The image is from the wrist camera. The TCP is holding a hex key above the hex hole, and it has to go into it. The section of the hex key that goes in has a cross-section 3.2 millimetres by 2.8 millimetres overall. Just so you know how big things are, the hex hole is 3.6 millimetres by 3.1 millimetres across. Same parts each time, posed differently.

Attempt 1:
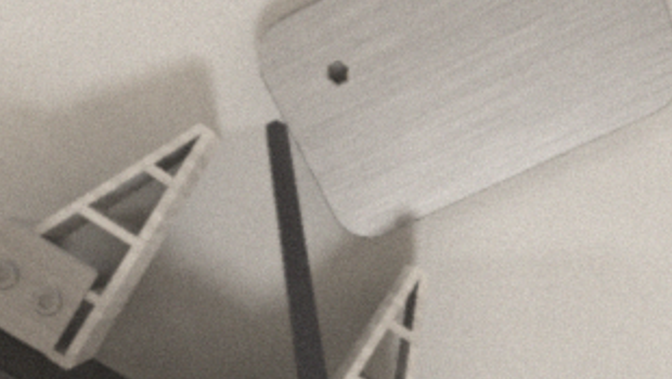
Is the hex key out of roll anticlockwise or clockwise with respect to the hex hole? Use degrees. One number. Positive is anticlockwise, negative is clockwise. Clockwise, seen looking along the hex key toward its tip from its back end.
-3
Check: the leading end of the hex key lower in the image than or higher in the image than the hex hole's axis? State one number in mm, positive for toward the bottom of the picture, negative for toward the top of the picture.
0.0
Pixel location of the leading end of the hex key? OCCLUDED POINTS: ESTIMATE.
(276, 129)

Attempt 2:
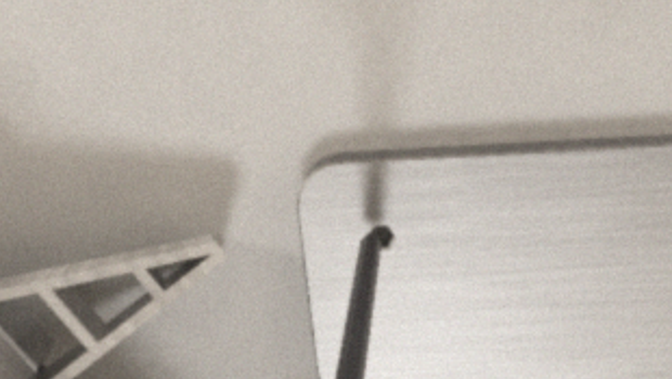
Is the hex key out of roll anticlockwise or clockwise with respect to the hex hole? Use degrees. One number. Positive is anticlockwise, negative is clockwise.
-17
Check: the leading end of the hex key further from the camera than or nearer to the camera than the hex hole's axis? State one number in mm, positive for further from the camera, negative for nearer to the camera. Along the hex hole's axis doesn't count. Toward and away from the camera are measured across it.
-0.6
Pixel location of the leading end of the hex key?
(371, 242)

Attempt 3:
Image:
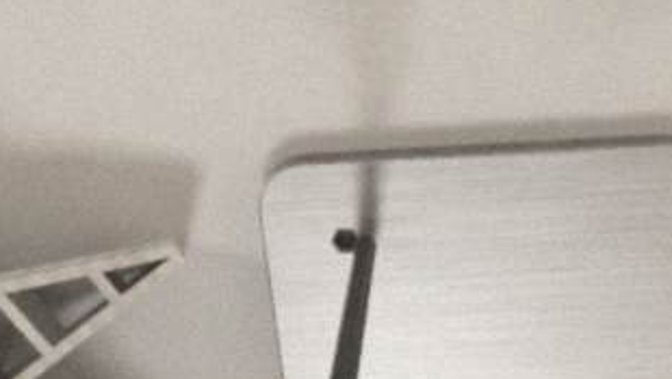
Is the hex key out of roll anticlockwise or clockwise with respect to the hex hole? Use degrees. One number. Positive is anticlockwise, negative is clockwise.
0
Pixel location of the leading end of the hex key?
(366, 244)

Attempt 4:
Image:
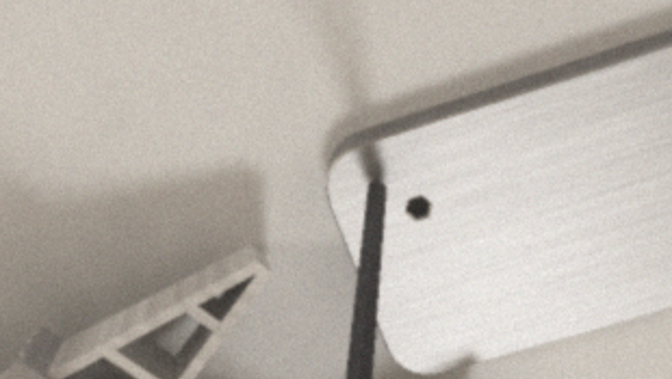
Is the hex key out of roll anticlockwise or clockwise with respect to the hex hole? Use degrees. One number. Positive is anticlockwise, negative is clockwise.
3
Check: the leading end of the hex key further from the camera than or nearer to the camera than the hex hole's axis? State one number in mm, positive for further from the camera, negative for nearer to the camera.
-4.0
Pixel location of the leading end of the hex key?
(377, 189)

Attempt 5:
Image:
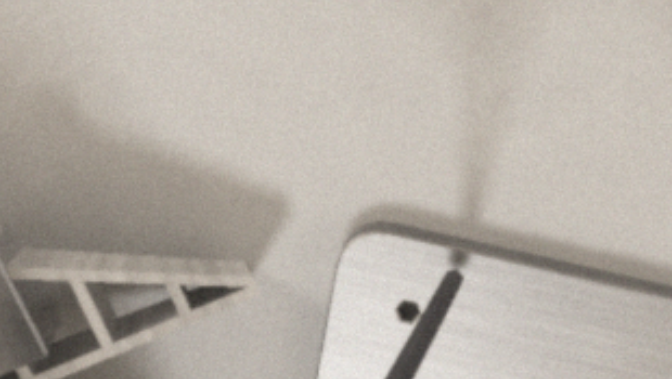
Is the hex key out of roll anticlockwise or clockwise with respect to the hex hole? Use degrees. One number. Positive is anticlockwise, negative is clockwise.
23
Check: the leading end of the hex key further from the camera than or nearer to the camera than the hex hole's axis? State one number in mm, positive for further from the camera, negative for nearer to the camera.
-7.7
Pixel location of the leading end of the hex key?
(454, 278)

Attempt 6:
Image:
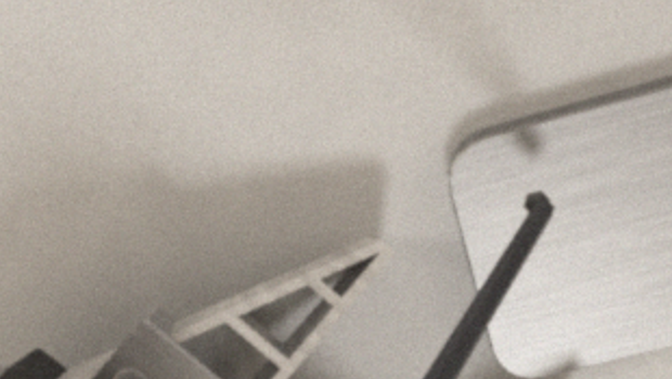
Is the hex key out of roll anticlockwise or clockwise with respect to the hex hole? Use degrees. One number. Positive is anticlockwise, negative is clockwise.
2
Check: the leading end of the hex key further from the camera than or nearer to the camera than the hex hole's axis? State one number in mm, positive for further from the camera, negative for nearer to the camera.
-2.4
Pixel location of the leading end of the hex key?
(544, 208)

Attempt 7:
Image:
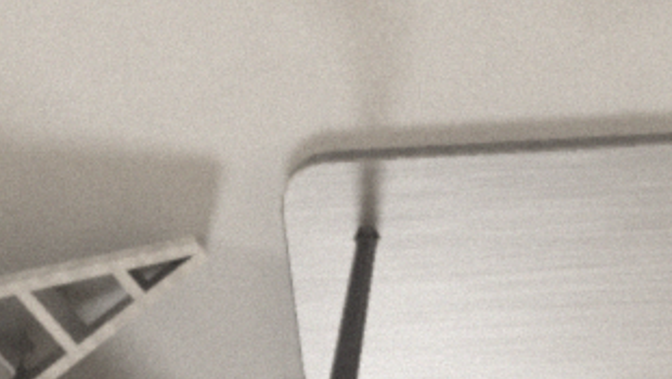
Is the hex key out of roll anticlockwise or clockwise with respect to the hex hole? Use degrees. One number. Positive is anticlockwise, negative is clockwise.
0
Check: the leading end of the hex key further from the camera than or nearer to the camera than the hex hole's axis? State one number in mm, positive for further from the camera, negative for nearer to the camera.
0.0
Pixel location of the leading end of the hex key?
(366, 242)

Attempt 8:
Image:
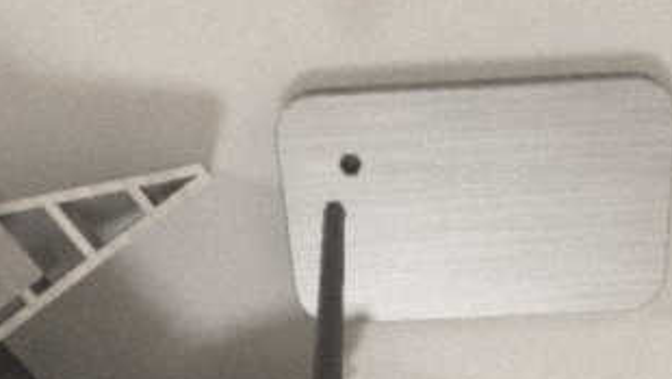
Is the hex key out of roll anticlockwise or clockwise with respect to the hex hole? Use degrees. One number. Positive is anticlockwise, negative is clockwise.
0
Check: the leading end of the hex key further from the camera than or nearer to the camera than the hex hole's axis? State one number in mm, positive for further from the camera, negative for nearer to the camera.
-1.3
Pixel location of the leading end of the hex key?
(334, 209)
